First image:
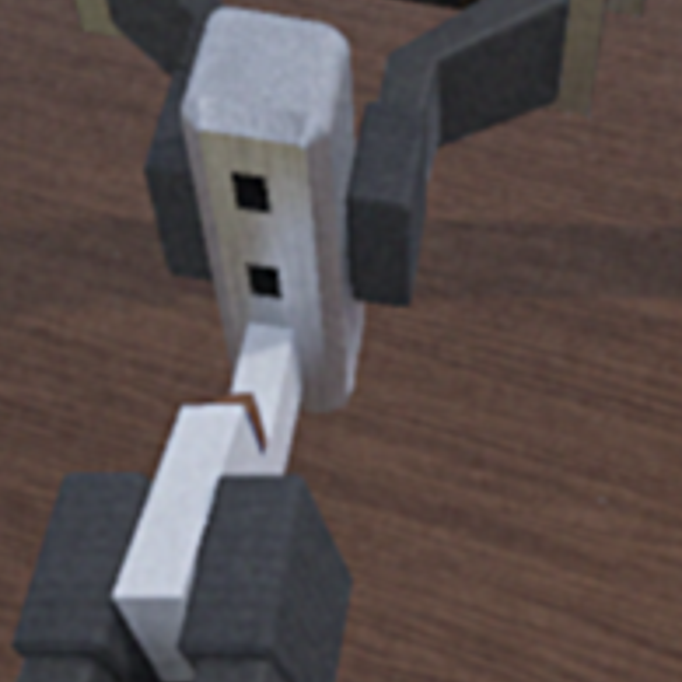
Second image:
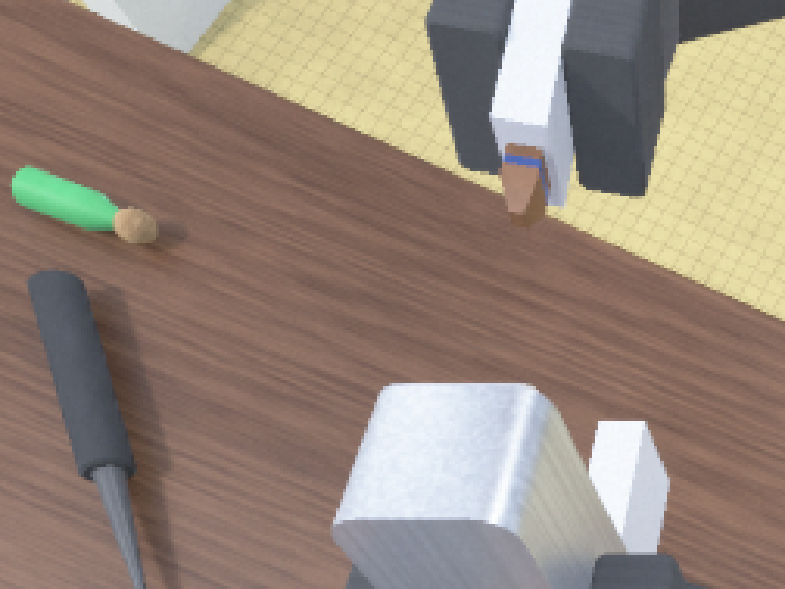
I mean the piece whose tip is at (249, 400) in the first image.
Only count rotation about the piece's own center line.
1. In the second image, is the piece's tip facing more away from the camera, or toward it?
Toward

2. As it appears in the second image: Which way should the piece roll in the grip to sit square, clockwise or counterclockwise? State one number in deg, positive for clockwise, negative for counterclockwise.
0
